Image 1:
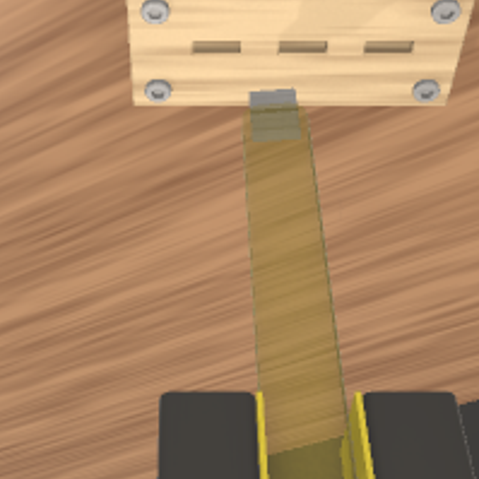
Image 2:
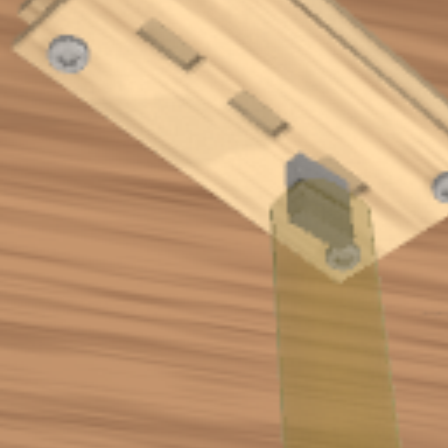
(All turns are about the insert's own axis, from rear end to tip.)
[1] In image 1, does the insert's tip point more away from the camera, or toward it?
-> away
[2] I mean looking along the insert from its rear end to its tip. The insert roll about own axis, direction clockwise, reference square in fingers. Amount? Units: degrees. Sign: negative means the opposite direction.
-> -6
